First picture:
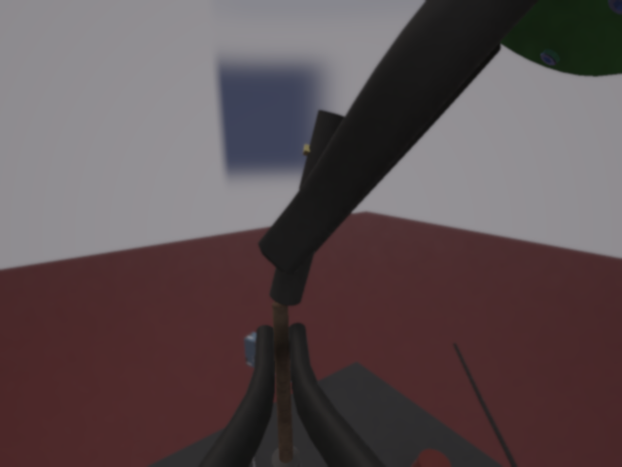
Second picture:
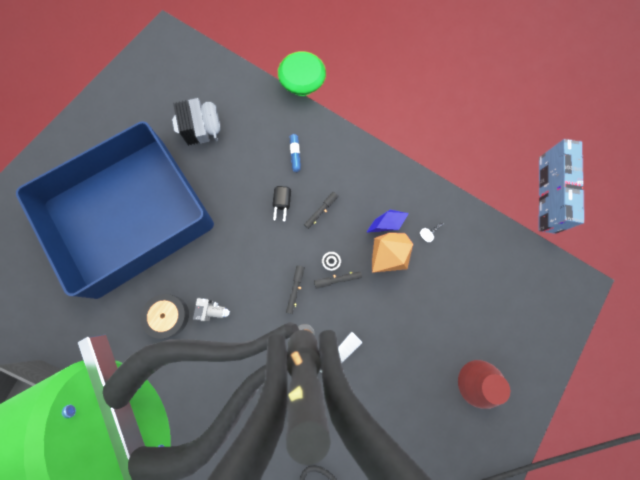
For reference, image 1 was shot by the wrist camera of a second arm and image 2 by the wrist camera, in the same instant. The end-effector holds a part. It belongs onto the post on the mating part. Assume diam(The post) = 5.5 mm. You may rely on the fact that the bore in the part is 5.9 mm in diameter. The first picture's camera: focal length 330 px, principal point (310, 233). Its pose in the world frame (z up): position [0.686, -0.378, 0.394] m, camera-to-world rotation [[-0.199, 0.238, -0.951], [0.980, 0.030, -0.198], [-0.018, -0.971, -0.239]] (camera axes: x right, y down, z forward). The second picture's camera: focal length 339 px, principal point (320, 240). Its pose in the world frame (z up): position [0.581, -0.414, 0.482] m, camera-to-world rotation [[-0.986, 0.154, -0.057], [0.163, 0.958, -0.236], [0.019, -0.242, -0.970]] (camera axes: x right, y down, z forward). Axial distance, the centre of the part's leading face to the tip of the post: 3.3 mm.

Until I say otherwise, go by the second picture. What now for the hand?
Tilt the part's back end 16° toward the top of the picture, pivoting on its leading end. Shift the part 1.4 mm right and 2.7 mm toward the top of the picture. Then push it straight on.
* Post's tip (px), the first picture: (280, 303)
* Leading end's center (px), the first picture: (285, 297)
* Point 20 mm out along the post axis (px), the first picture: (277, 248)
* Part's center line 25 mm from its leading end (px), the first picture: (303, 228)
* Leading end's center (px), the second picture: (302, 343)
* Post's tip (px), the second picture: (306, 336)
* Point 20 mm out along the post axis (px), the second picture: (307, 337)
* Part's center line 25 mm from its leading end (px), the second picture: (304, 371)
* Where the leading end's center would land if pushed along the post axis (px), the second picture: (302, 343)
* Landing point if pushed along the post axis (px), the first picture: (285, 306)
